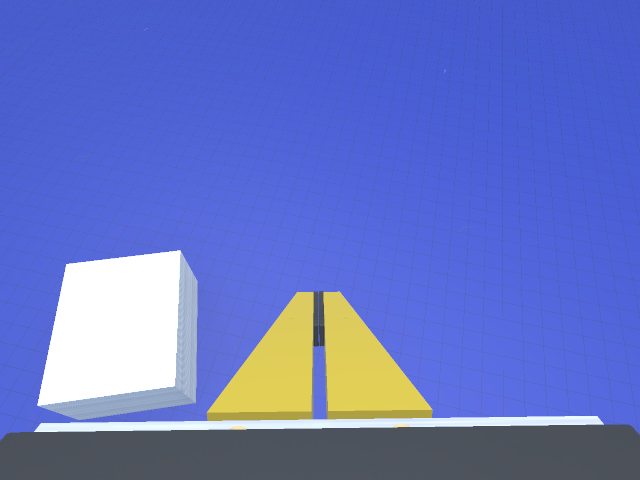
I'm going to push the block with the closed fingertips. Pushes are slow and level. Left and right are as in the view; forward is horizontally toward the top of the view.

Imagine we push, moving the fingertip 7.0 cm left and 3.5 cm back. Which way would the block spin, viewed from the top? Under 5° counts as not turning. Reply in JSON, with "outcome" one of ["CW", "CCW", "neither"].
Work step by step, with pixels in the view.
The push goes from (318, 300) to (111, 394).
In the view, it goes mostly left.
The center of mass is at (130, 333). Projected to the push's height, it's at (125, 328).
The push's line passes below the center of mass.
Pushing left, below the center of mass, turns it clockwise.
Answer: {"outcome": "CW"}
